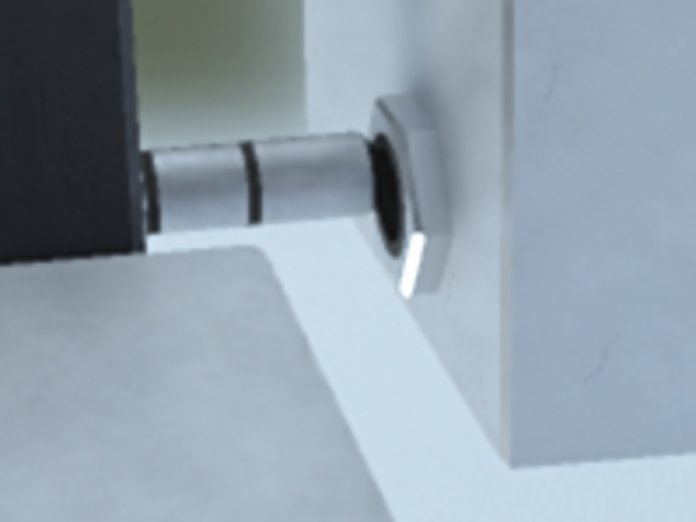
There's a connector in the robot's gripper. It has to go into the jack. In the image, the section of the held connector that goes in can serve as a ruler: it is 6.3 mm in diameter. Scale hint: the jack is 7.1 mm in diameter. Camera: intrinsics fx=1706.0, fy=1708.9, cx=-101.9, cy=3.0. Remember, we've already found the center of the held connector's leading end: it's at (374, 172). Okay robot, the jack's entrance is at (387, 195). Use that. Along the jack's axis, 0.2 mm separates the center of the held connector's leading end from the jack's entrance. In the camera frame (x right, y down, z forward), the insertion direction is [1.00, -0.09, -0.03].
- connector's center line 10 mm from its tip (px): (240, 184)
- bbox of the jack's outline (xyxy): [374, 146, 401, 243]
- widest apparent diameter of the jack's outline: 98 px
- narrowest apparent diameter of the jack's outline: 24 px
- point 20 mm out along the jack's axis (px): (114, 219)
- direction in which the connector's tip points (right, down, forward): [1.00, -0.09, -0.03]
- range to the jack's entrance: 13.1 cm
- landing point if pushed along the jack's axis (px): (376, 172)
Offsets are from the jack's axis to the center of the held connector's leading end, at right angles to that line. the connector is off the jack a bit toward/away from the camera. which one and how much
away, 3 mm
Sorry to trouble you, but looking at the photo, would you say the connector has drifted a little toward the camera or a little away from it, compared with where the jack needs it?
away
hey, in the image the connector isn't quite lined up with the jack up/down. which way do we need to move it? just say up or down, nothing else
down
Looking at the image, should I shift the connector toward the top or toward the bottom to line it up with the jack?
Shift it toward the bottom of the image.
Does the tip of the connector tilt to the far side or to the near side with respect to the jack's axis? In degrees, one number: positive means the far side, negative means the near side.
0
